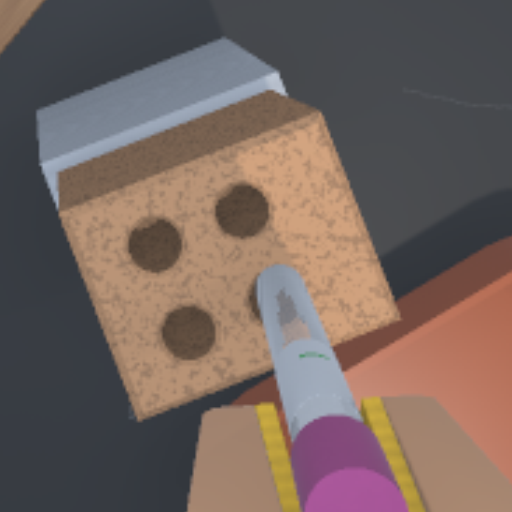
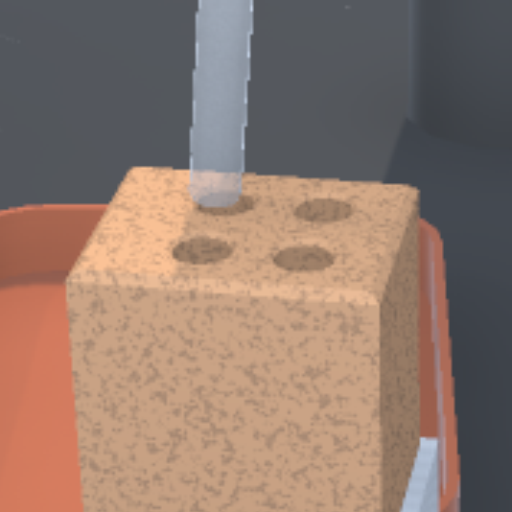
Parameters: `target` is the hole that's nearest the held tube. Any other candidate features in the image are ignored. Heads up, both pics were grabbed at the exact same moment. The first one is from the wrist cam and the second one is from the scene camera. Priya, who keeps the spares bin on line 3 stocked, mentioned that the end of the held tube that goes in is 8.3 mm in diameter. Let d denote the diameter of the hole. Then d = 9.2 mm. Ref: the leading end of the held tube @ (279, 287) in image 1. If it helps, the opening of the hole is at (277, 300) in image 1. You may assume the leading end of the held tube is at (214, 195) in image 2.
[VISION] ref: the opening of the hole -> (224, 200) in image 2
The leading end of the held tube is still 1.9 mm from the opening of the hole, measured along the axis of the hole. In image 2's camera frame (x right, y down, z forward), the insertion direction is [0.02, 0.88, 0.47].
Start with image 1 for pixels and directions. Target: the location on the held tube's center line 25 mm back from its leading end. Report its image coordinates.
(293, 329)
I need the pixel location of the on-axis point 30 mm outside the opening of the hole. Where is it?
(314, 352)
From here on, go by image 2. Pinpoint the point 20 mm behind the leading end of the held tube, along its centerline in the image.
(221, 83)
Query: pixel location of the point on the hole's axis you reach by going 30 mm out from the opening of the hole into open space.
(217, 26)
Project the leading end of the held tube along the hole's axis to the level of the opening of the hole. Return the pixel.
(215, 206)
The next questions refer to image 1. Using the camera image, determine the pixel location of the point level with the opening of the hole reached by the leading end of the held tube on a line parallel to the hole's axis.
(277, 284)
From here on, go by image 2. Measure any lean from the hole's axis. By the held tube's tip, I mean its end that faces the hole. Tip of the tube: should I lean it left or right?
Right.
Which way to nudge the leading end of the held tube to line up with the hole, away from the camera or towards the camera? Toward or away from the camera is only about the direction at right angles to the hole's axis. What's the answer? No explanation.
Away
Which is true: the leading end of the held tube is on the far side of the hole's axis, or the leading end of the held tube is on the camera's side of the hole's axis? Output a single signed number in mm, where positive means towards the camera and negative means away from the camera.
2.1
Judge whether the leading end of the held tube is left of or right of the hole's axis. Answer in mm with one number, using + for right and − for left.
-1.6
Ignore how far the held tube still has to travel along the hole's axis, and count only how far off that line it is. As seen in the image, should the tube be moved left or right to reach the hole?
Right
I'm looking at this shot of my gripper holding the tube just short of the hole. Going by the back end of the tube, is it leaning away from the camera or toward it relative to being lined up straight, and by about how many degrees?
Toward the camera, 3°
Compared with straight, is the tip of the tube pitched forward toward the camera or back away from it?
The tip is pitched back away from the camera.
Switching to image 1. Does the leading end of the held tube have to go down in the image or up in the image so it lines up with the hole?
Down
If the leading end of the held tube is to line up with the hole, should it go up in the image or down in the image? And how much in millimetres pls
2.6 mm down
